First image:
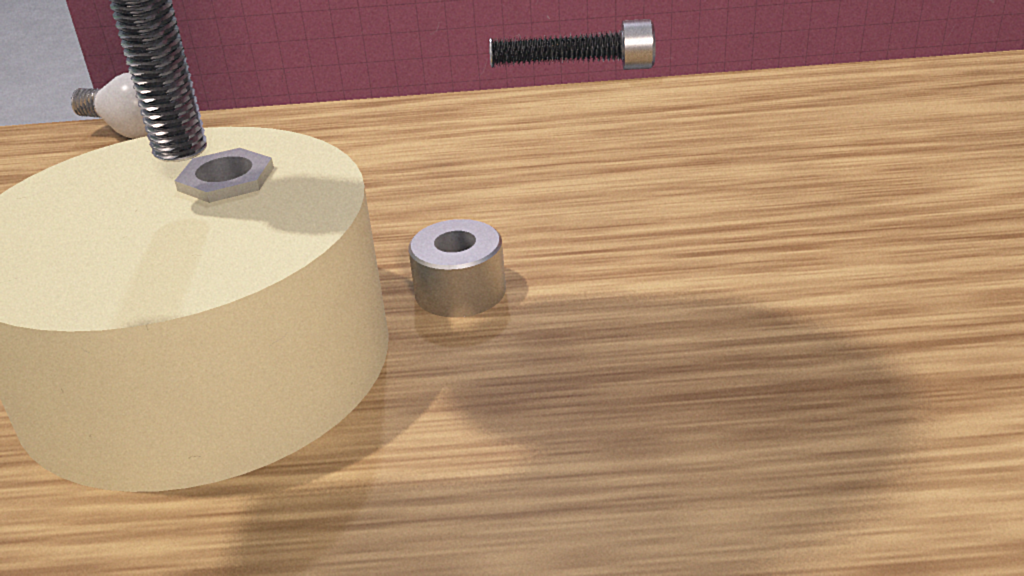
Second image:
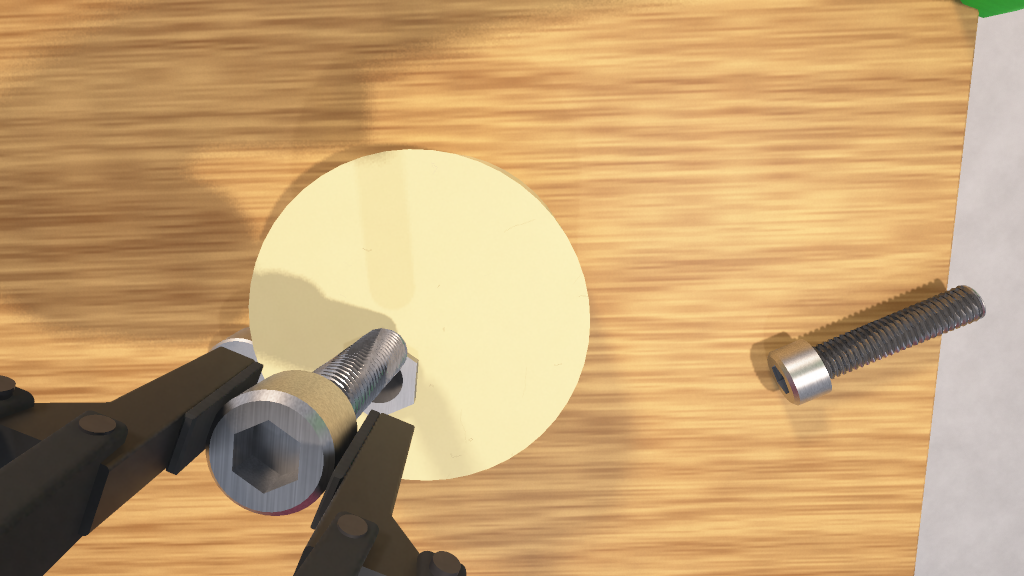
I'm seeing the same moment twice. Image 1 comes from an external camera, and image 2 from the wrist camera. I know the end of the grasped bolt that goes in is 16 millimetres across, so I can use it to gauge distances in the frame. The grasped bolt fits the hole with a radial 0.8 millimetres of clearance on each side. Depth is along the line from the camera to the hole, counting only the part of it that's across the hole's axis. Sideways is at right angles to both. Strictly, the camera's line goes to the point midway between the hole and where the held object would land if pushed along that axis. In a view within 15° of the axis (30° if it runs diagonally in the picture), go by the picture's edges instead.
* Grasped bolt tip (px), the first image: (180, 149)
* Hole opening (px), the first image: (223, 168)
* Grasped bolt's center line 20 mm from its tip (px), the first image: (163, 86)
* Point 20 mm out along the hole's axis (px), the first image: (208, 109)
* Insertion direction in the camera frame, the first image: [0.06, 0.83, 0.56]
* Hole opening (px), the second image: (378, 379)
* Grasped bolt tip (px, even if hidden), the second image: (383, 351)
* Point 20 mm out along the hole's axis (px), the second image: (363, 401)
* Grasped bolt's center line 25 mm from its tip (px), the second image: (360, 372)
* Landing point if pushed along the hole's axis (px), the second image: (393, 338)
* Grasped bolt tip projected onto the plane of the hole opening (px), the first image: (192, 193)

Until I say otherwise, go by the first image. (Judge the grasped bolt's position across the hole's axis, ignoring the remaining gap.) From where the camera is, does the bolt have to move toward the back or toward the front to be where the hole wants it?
back

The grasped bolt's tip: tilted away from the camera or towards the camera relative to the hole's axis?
Away

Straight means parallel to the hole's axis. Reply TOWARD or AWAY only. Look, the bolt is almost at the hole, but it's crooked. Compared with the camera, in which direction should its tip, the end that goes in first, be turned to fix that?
TOWARD

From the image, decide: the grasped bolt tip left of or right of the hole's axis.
Left

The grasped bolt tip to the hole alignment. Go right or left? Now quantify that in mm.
10.8 mm right

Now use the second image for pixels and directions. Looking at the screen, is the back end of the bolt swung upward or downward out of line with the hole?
upward

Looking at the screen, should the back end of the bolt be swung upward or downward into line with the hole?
downward
